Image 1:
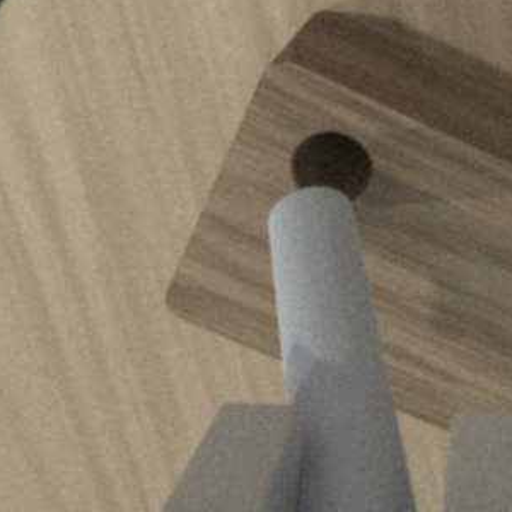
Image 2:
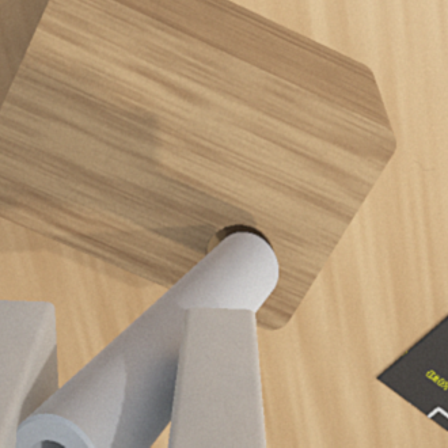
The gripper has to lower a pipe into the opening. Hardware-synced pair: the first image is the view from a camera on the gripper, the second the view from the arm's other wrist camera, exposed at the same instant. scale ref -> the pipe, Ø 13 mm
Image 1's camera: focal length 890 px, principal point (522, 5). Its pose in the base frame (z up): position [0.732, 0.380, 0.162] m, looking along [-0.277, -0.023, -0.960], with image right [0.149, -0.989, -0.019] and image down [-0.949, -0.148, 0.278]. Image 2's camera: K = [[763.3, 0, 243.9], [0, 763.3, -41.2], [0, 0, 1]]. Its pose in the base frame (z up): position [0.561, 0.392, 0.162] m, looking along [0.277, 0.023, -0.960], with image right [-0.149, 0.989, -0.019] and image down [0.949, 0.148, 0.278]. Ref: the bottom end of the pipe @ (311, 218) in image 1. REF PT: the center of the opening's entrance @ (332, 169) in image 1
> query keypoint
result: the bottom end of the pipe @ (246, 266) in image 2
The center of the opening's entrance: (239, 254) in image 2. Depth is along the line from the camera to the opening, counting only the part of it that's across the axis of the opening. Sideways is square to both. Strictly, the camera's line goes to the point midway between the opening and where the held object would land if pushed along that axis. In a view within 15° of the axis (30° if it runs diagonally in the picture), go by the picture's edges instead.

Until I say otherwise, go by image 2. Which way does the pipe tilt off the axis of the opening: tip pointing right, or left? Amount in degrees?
19° right
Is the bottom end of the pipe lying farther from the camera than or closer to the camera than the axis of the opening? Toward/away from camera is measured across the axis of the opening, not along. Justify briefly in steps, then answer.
Image 2: tip at (246, 266), opening at (239, 254)
Image 1: tip at (311, 218), opening at (332, 169)
Let g be the gap along the axis, d the offset away from image 2's camera, and s the offset to the right in image 2
s ≈ 1.5 mm
In image 2 it looks 2.2 mm out along the axis: 0.61 g + 0.8 d - 0.01 s = 2.2
In image 1 it looks 8.0 mm out along the axis: 0.49 g - 0.79 d + 0.37 s = 8.0
Solving: g = 8.8 mm, d = -4.0 mm
=> Closer
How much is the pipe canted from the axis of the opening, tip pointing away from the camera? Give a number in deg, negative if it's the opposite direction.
17
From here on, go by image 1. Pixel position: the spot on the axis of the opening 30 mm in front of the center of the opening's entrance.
(281, 272)
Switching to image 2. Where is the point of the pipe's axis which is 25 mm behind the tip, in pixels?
(194, 322)
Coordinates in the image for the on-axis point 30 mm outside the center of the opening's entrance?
(234, 371)
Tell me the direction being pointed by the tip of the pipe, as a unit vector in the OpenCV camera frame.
[0.34, 0.02, 0.94]
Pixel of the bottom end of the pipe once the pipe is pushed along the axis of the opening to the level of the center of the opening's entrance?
(246, 237)
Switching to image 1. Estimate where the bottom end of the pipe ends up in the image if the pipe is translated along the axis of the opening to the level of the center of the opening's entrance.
(324, 191)
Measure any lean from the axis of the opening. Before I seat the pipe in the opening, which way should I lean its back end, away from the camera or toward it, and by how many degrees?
Toward the camera, by 7 degrees.
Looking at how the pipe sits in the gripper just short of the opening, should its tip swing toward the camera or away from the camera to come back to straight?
Its tip should swing 7° away from the camera.
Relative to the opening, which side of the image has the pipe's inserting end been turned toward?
Left
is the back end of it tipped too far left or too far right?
right
